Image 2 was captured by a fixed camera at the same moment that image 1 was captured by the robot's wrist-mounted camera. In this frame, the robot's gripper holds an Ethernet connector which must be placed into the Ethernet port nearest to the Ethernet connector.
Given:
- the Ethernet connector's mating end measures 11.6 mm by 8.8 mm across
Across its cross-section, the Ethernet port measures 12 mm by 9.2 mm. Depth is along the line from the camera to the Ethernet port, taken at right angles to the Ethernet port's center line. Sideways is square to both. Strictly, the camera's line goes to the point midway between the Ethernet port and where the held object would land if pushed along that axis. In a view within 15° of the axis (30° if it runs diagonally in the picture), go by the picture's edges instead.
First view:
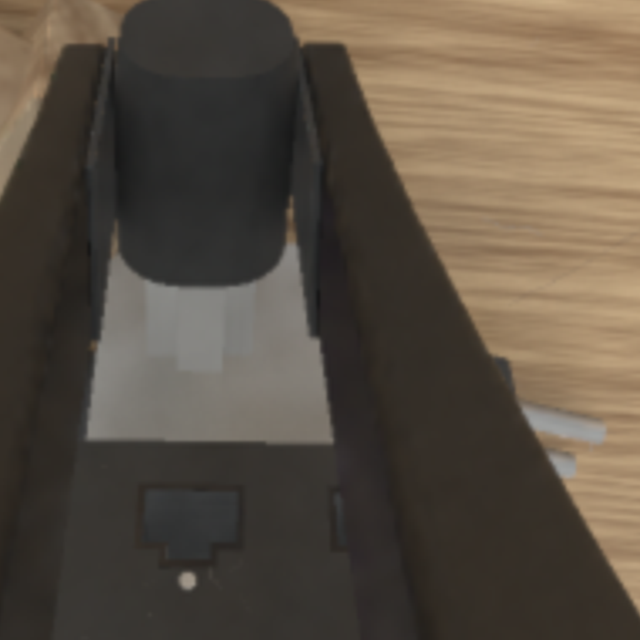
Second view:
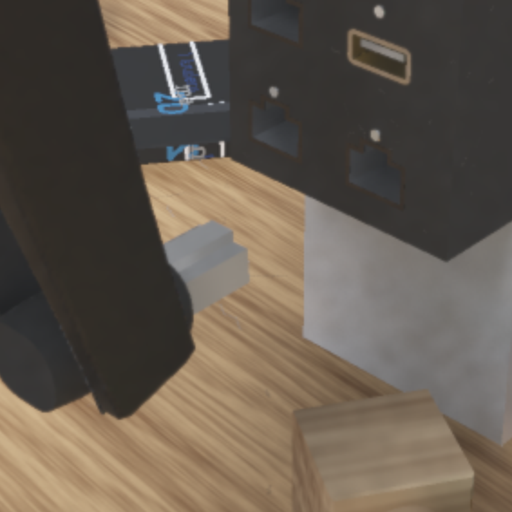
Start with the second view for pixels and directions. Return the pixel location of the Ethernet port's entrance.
[374, 176]
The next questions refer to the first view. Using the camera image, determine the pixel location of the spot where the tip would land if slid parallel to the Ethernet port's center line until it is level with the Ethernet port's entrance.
[200, 516]
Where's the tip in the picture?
[199, 332]
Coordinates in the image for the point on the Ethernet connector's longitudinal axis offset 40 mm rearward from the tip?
[206, 54]
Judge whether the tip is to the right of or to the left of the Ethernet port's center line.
Right
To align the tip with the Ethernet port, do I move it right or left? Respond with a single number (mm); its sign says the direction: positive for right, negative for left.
-1.3
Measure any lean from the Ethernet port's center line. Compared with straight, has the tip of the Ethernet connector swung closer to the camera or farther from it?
closer
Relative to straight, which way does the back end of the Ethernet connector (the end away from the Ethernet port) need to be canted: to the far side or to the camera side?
Camera side
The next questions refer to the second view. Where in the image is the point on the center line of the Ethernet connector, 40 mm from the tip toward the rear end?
[34, 359]
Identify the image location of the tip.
[225, 252]
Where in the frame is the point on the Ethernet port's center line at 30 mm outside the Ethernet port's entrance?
[258, 240]
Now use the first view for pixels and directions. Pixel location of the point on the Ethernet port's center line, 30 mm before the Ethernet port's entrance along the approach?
[188, 368]
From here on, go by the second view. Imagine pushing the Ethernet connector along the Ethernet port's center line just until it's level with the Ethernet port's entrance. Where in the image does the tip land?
[369, 173]
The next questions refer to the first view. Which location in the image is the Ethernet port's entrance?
[190, 516]
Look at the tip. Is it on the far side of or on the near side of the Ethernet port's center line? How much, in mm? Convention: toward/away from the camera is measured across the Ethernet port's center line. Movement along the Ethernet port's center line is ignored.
Near side, 0.1 mm
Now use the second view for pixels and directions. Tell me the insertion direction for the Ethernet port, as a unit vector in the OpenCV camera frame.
[0.70, -0.36, 0.62]
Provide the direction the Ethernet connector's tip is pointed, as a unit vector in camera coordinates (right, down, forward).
[0.71, -0.38, 0.59]
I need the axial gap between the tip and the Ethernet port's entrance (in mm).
36.6 mm
